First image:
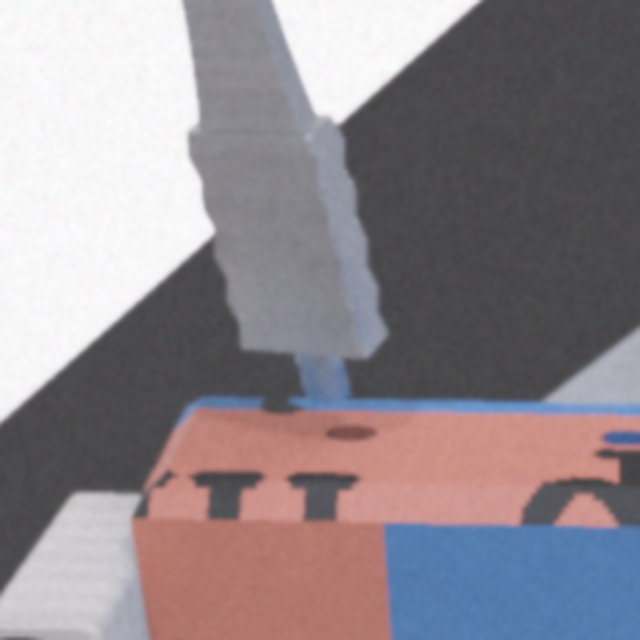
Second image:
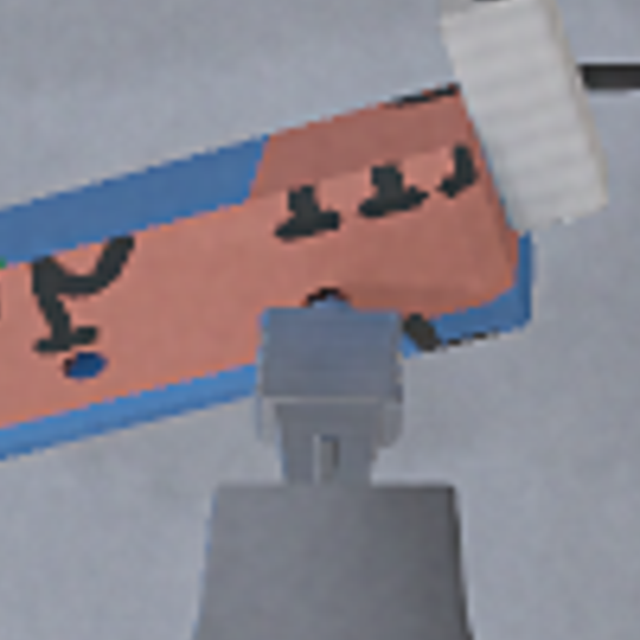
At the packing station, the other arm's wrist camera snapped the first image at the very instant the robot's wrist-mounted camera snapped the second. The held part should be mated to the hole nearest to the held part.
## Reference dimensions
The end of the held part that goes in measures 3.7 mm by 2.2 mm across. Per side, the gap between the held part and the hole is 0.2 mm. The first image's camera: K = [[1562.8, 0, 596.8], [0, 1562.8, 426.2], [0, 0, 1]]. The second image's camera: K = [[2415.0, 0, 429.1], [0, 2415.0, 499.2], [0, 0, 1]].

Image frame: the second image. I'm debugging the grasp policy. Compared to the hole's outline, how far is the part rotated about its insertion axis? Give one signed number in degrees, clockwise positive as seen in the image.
19°

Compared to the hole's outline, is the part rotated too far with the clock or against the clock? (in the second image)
with

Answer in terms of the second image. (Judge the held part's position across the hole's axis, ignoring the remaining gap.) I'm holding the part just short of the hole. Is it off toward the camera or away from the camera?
It's off toward the camera.

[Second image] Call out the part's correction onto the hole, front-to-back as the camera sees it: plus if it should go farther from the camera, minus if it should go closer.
+1.5 mm

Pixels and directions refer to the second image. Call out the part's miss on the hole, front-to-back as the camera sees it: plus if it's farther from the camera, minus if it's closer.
-1.5 mm

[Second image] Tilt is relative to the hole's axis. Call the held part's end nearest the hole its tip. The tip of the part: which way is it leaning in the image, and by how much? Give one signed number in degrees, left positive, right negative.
4°

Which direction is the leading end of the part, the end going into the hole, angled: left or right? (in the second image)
left

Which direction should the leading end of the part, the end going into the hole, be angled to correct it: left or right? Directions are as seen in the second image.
right

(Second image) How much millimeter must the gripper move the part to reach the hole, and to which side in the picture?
0.7 mm to the left

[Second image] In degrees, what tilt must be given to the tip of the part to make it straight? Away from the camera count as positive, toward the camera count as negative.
-7°
